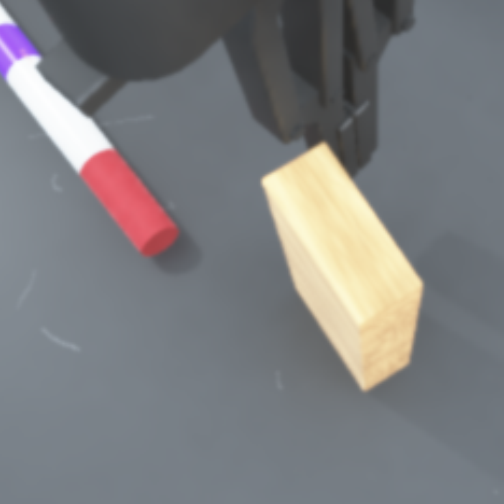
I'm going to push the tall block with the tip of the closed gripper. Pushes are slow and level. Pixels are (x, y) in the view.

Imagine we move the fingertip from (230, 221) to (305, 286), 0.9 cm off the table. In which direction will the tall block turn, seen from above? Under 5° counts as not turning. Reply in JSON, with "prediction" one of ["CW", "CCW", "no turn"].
{"prediction": "no turn"}
